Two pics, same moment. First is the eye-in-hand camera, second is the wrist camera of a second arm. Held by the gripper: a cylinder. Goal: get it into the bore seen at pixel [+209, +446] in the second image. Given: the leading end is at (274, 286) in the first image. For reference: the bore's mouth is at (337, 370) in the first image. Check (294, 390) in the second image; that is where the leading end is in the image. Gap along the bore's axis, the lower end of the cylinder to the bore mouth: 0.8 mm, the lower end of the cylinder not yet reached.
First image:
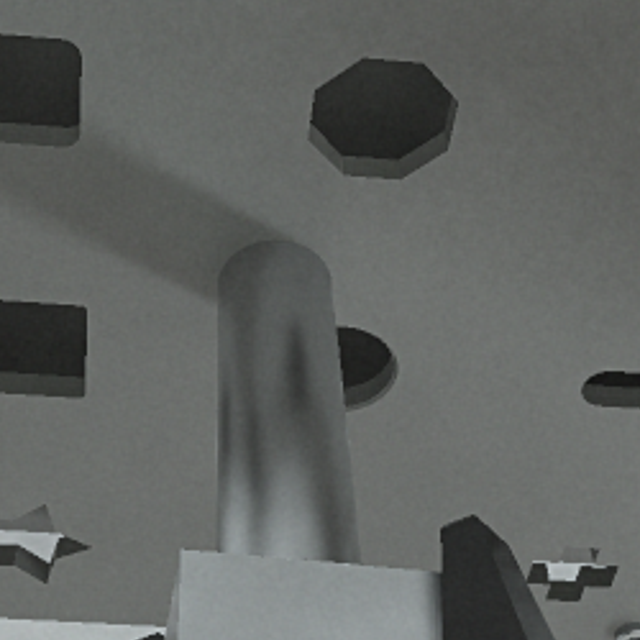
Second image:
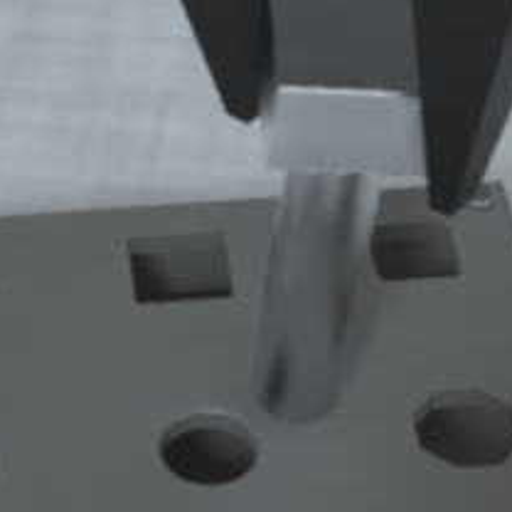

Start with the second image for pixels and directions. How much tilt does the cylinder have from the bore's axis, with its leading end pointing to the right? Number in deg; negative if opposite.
-5
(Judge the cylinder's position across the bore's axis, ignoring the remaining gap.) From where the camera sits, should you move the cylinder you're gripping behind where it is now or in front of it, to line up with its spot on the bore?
In front
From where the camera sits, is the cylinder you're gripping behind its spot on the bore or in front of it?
Behind
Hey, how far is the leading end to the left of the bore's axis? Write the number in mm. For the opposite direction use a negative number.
-13
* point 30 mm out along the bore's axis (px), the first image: (347, 557)
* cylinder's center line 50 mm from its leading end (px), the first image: (291, 606)
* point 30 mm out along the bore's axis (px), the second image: (210, 304)
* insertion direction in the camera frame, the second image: [0.04, 0.78, 0.62]
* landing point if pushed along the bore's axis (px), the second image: (293, 393)
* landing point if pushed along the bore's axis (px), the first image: (274, 282)
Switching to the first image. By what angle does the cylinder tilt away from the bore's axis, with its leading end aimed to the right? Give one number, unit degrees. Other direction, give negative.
-2
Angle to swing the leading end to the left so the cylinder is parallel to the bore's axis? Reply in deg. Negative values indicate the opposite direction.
-2
